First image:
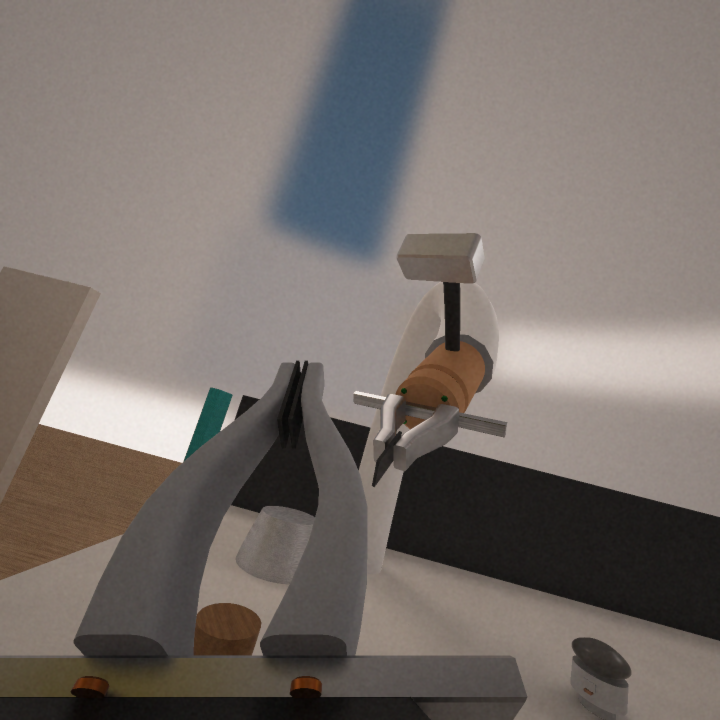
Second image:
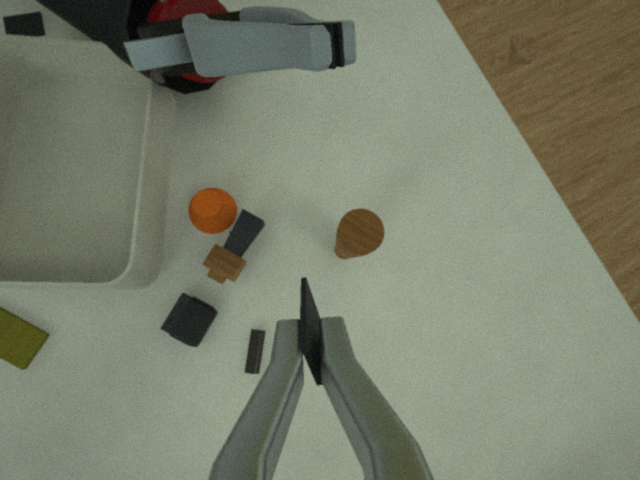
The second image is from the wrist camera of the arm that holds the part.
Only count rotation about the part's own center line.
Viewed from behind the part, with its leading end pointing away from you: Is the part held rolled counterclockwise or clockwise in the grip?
Counterclockwise
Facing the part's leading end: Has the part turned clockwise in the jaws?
Yes
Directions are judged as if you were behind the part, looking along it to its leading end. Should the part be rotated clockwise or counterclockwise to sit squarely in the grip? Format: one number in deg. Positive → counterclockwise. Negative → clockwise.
-13
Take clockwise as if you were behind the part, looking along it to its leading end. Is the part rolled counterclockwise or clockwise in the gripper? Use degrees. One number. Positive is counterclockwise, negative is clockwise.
+13
